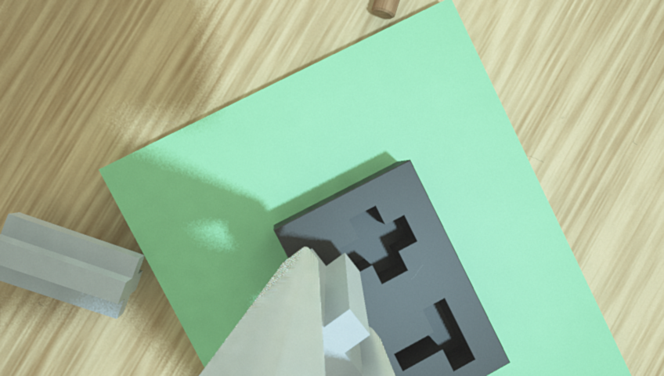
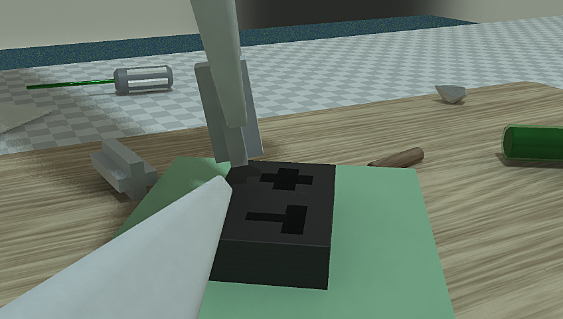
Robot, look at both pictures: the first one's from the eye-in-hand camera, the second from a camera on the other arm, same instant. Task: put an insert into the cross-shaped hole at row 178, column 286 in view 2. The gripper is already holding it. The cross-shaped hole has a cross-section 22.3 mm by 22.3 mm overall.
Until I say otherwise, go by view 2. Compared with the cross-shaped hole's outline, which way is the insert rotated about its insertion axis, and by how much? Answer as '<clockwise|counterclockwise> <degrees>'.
counterclockwise 11
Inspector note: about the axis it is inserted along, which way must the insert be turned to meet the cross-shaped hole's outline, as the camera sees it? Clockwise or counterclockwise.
clockwise
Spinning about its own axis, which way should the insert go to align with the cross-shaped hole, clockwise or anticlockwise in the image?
It should go clockwise.
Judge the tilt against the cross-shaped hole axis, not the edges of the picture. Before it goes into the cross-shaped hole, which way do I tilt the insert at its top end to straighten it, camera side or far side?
Far side
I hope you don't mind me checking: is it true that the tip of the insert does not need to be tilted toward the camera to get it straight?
No
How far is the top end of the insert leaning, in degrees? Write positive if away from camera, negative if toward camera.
-3°
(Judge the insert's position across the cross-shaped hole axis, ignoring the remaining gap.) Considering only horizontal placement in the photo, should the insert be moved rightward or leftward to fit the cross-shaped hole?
It should be moved rightward.
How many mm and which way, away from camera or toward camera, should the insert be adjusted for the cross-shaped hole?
2.7 mm toward the camera.
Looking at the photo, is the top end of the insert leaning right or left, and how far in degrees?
Left, 9°
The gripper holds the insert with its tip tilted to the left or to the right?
The tip is tilted to the right.
